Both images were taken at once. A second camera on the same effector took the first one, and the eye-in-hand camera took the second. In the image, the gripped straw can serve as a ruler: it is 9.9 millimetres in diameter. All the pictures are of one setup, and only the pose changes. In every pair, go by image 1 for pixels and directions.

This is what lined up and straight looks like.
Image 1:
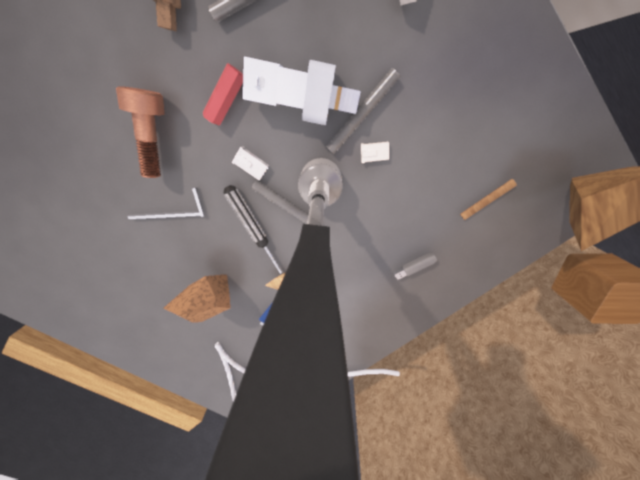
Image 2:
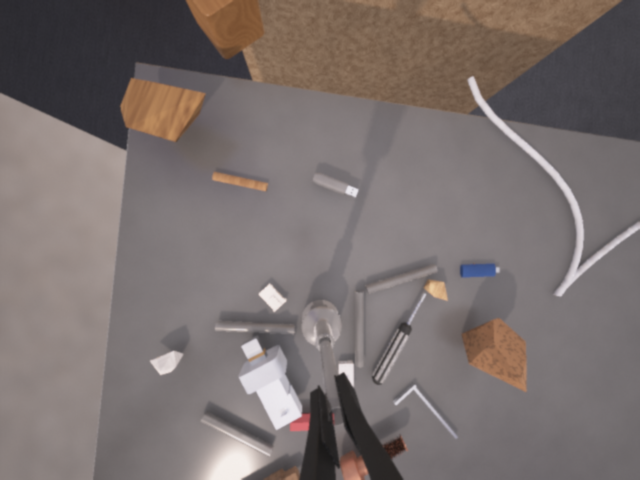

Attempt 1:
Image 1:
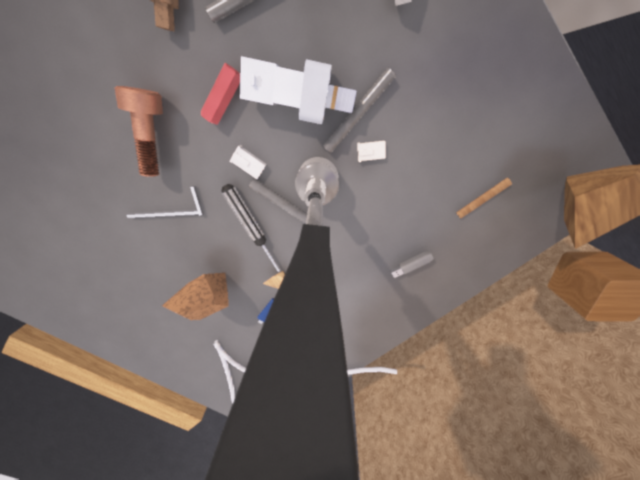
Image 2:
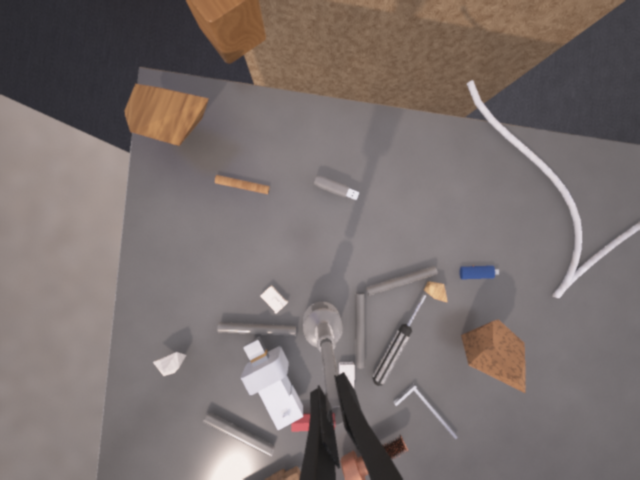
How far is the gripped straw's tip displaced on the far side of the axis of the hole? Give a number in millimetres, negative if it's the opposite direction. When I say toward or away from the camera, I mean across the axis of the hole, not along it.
0
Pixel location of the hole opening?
(314,198)
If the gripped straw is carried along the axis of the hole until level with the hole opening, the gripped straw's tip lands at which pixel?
(316,199)
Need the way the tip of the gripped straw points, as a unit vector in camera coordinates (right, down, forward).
[-0.01, -0.46, 0.89]

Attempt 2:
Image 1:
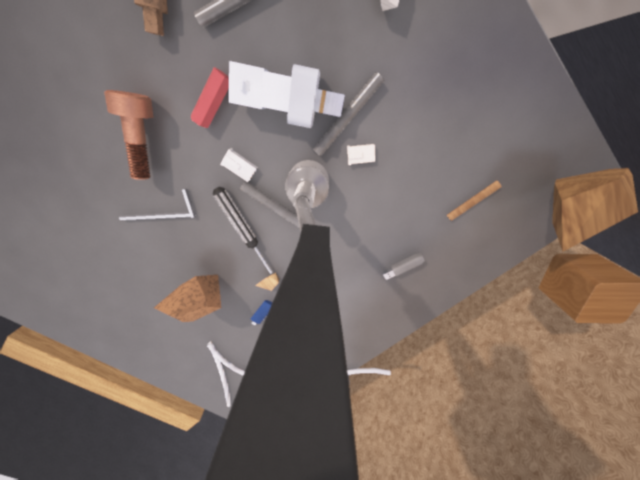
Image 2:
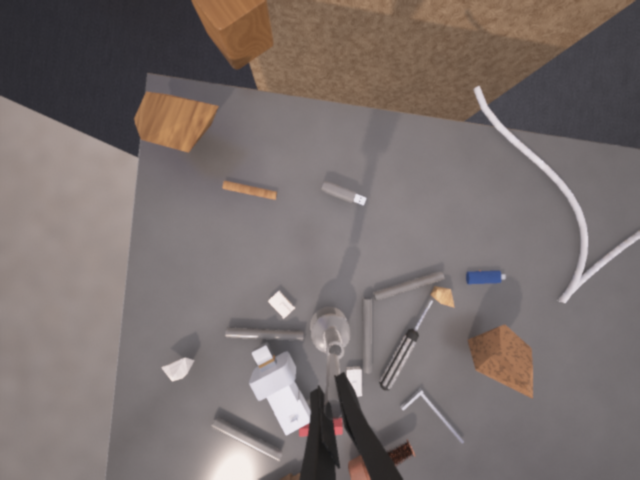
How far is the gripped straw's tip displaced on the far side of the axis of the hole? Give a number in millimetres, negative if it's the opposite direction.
-4
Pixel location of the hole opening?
(302,202)
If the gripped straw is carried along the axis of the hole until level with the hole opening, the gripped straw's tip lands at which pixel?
(303,197)
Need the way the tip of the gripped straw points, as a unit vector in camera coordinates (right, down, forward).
[-0.19, -0.48, 0.86]
